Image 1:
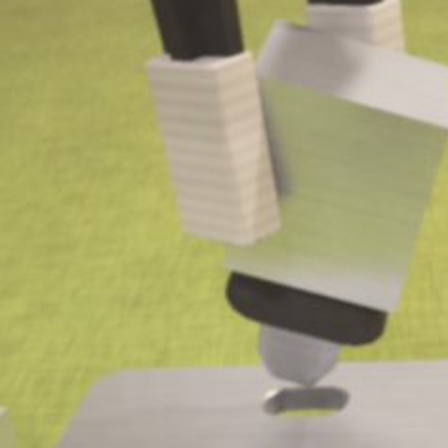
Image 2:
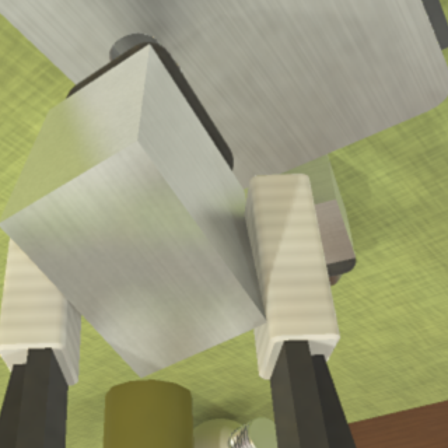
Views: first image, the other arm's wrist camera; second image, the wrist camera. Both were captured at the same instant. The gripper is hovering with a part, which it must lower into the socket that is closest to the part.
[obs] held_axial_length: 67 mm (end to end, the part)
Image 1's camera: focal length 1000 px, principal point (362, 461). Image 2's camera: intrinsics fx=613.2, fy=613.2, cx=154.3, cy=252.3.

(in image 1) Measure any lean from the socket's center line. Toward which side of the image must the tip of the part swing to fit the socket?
Right

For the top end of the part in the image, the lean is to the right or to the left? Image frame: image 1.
right

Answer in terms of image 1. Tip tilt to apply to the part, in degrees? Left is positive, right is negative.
-15°

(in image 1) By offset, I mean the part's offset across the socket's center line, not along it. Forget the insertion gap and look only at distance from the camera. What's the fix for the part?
Move it away from the camera.

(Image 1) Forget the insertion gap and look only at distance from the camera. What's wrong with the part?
Too close to the camera.

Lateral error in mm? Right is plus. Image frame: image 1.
-1.8 mm

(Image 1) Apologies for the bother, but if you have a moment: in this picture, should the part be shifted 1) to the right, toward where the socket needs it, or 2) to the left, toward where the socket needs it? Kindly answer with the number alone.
1

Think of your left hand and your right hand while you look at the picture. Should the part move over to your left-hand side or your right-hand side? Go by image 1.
It should move over to the right-hand side.

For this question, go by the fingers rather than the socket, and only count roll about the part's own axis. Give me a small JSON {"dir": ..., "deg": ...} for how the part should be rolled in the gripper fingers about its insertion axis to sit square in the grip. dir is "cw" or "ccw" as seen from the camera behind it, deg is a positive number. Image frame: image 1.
{"dir": "cw", "deg": 31}

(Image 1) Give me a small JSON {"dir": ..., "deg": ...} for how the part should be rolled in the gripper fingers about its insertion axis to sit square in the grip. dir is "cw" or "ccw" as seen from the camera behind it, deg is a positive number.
{"dir": "cw", "deg": 31}

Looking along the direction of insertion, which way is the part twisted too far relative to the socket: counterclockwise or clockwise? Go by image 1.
clockwise

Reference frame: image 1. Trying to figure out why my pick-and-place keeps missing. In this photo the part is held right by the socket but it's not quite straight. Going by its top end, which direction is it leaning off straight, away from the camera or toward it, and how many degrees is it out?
Toward the camera, 15°

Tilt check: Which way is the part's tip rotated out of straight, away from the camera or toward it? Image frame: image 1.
The tip is rotated 15° away from the camera.
